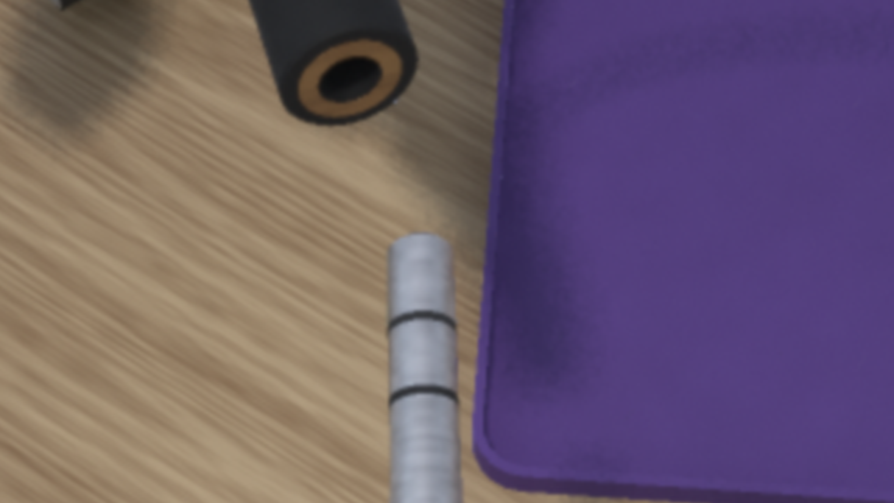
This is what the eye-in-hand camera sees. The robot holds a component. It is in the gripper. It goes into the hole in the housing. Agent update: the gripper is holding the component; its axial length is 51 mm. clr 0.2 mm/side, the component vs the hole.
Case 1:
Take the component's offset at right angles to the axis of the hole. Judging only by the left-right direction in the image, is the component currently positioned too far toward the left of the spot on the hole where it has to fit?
No
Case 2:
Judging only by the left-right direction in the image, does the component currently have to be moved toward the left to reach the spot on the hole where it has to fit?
Yes
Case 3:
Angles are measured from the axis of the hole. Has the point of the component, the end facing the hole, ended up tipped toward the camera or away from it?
Away from it
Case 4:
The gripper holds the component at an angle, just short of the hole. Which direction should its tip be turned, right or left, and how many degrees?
Left, 15 degrees
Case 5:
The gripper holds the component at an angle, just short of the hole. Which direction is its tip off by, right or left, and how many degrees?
Right, 15 degrees
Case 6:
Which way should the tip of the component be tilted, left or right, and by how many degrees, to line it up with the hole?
Left, 15 degrees
